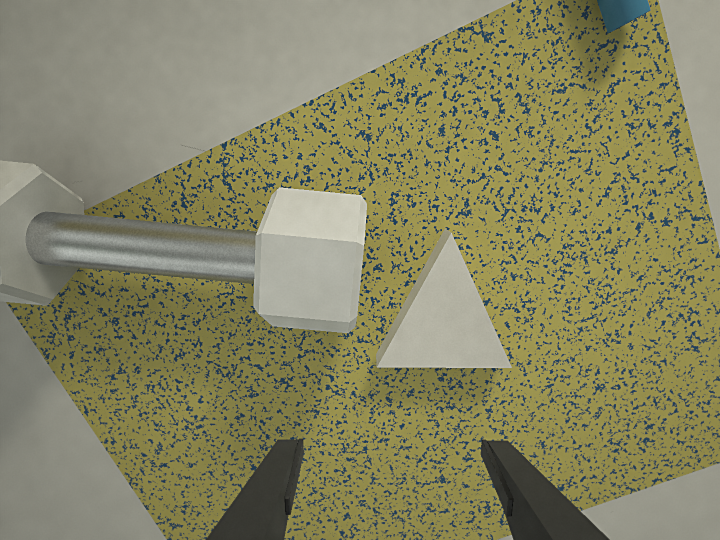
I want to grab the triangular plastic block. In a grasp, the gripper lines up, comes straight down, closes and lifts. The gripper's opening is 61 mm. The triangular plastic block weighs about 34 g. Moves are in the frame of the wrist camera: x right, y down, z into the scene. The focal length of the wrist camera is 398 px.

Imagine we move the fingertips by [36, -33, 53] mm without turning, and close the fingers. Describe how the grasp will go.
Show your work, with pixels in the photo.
Open fingertips: [394, 326] and [522, 327]
Their height above the table: 25 mm
Way in: clear.
Between the pads: nothing. They close 10 mm short of it.
Answer: The fingers miss it, and close on air.
